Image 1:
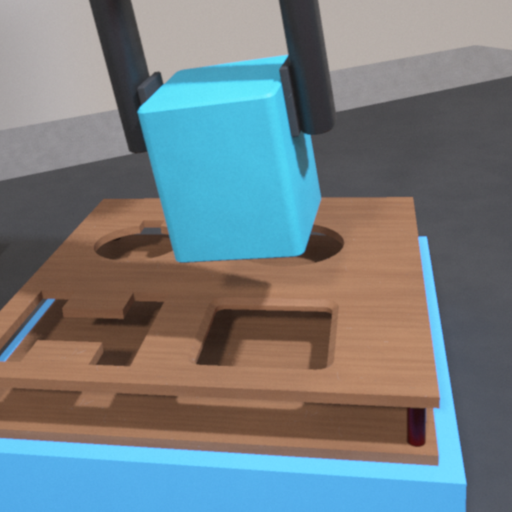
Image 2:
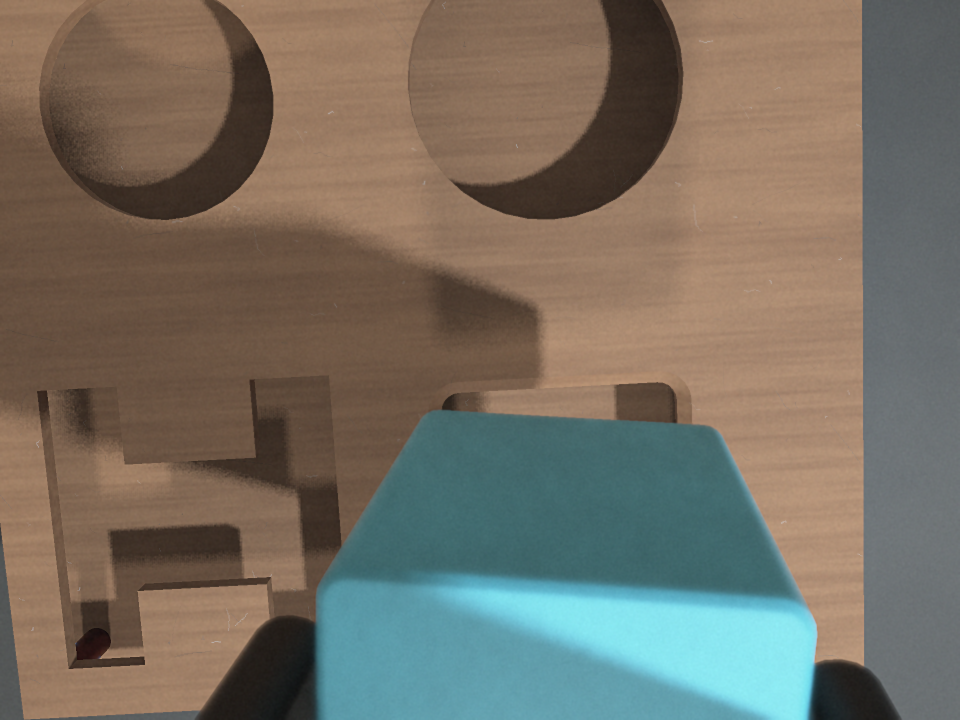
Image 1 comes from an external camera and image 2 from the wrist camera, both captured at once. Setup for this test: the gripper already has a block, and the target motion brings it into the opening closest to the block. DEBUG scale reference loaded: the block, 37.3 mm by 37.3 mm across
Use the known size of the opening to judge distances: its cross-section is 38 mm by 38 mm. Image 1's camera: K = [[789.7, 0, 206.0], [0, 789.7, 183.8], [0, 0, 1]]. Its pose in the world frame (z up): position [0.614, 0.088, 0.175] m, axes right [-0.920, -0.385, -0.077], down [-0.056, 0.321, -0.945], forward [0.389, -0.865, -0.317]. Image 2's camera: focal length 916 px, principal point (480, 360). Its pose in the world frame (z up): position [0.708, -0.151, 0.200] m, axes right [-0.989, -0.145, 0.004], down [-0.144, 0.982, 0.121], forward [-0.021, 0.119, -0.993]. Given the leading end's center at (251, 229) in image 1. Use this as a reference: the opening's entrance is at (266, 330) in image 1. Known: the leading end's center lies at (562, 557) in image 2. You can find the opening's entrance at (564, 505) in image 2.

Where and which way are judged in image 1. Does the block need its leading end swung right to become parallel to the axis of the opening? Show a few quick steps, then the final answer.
Leading end at (251, 229)
30 mm back along its center line: (231, 134)
If it were straight, that would be at (245, 131)
The difference has a component of 13.9 px left
At about 3.56 px/mm, that's 13.9 / 3.56 = 3.9 mm
Its tail end leans asin(3.9 / 30) = 7° that way, so its leading end points right
Answer: No

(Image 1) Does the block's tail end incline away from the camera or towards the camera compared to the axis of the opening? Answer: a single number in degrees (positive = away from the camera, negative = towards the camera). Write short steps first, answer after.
If it were straight, the block would be seen about 68° from end-on
It's seen about 64° from end-on
Its tail end leans 68 - 64 = 4° towards the camera, so its leading end points away from the camera
Answer: -4

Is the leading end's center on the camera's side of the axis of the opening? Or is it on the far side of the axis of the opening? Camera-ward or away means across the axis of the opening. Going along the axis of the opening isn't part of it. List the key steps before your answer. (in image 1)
Image 1: leading end at (251, 229), opening at (266, 330)
Image 2: leading end at (562, 557), opening at (564, 505)
Let g be the gap along the axis, d the offset away from image 1's camera, and s the offset to the right in image 1
s ≈ -2.7 mm
In image 1 it looks 29.2 mm out along the axis: 0.87 g + 0.49 d = 29.2
In image 2 it looks 6.1 mm out along the axis: 0.29 g - 0.95 d + 0.11 s = 6.1
Solving: g = 31.9 mm, d = 3.0 mm
Answer: Far side

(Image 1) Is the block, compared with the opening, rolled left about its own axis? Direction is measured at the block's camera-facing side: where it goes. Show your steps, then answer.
Across its leading end, its midline runs from (194, 233) to (311, 225)
Matched to the opening, that would run from (193, 235) to (311, 223)
So it's rolled about 5° left
Answer: Yes
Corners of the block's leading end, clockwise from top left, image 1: (209, 207), (320, 198), (301, 256), (176, 263)
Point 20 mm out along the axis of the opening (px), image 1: (262, 269)
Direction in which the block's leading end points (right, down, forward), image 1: [0.21, 0.90, 0.37]
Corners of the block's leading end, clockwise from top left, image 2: (424, 413), (718, 429), (695, 696), (420, 673)
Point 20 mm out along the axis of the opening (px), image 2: (577, 545)
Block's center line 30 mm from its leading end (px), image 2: (555, 691)
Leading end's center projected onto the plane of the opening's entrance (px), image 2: (544, 491)
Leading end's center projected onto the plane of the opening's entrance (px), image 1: (257, 325)
